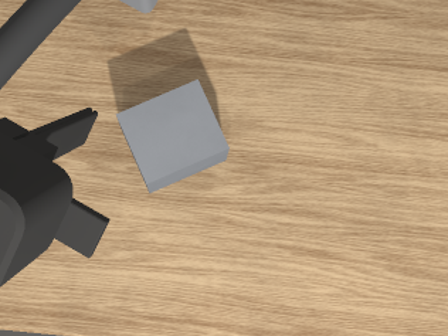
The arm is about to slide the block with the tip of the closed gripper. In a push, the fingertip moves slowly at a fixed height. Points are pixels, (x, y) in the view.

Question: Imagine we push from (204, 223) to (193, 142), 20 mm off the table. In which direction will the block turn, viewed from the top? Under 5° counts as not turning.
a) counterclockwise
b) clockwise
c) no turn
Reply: a
